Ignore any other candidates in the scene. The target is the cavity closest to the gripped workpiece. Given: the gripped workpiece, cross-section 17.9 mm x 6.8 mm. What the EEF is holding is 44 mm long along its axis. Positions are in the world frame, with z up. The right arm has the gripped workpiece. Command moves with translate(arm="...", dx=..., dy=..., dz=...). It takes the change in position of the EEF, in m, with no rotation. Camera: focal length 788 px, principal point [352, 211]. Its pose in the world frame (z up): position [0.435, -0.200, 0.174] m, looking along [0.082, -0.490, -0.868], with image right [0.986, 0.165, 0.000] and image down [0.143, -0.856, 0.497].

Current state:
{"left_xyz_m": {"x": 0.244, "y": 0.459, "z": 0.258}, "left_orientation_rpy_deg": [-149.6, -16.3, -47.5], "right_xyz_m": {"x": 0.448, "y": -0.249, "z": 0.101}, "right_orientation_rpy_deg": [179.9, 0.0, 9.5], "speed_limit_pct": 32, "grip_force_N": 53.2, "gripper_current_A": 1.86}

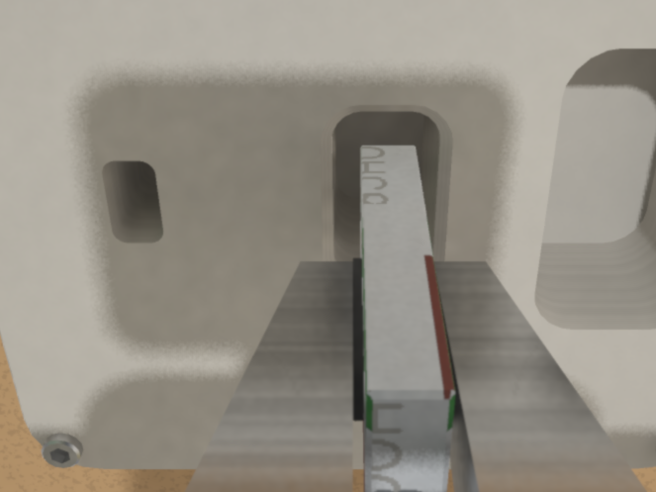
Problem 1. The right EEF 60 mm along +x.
translate(arm="right", dx=0.060, dy=0.000, dz=0.000)
